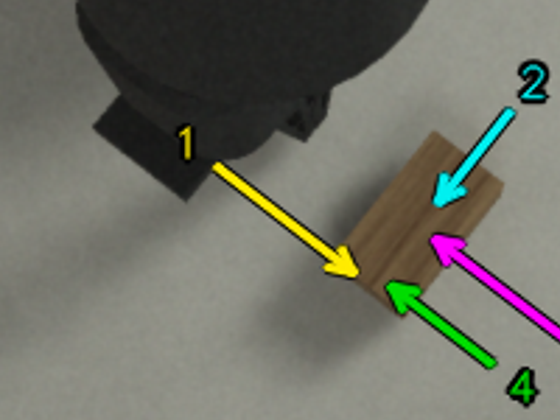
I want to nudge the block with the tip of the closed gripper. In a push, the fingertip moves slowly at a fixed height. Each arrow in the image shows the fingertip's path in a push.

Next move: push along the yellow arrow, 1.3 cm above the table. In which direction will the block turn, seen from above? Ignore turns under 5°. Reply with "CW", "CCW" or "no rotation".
CCW

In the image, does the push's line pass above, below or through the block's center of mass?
Below it

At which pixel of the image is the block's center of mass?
(418, 226)

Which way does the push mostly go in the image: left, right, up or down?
right
